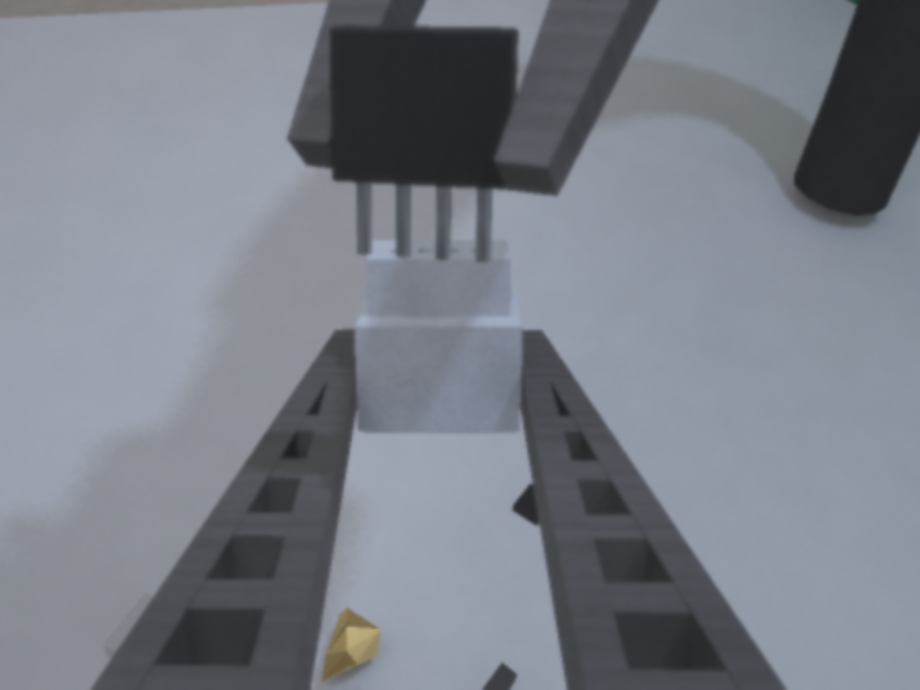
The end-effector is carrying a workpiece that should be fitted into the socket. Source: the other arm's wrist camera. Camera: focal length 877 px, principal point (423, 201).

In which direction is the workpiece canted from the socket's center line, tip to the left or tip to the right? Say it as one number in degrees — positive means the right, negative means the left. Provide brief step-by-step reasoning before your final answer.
Tip at (422, 256)
10 mm back along its center line: (424, 142)
If it were straight, that would be at (422, 144)
The difference has a component of 1.6 px to the right
At about 11.87 px/mm, that's 1.6 / 11.87 = 0.1 mm
Its rear end leans asin(0.1 / 10) = 1° that way, so its tip points to the left
Final answer: -1
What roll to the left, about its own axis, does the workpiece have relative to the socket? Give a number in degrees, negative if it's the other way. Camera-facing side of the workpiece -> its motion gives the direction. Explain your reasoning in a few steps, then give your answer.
Across its tip, its midline runs from (357, 252) to (489, 261)
Matched to the socket, that would run from (355, 255) to (490, 257)
So it's rolled about 10° to the left
Final answer: 10
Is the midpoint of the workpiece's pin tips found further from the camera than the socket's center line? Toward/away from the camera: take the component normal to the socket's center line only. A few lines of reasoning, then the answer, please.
Tip at (422, 256), socket at (438, 249)
Gap along the axis ≈ 11.6 mm
Pushed straight in, it lands at (423, 377)
Its miss has a component of 123.6 px nearer to the camera
Scale that way ≈ 3.48 px/mm
Offset = 123.6 / 3.48 = 35.5 mm
Final answer: No
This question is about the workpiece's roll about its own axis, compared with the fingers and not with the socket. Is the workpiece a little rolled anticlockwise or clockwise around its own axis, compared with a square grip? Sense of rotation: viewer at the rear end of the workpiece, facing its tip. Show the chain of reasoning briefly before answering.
Across its tip, its midline runs from (357, 252) to (489, 261)
Square in the fingers, that would run from (364, 248) to (485, 266)
So it's rolled about 15° anticlockwise
Final answer: Anticlockwise
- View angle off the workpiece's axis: 74°
